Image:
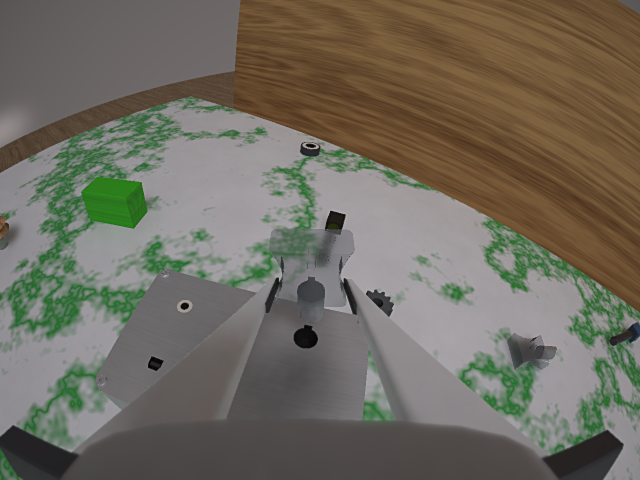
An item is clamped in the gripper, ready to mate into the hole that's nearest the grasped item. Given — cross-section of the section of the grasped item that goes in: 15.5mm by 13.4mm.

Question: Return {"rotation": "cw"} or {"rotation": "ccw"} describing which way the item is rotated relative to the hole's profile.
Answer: {"rotation": "ccw"}

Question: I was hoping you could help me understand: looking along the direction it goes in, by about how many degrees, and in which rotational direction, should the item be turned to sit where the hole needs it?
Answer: 10° clockwise

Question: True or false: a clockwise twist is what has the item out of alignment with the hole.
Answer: False

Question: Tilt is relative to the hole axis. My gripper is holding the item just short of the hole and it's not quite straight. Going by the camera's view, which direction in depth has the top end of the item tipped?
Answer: Toward the camera

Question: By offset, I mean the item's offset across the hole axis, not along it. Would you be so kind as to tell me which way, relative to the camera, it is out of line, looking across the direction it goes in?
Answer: Toward the camera

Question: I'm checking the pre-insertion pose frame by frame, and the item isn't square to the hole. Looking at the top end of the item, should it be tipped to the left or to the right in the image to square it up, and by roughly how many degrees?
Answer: To the right, about 6°

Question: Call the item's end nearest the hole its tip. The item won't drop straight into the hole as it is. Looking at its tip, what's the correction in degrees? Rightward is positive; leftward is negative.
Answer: -6°

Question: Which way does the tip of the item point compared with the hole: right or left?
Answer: Right
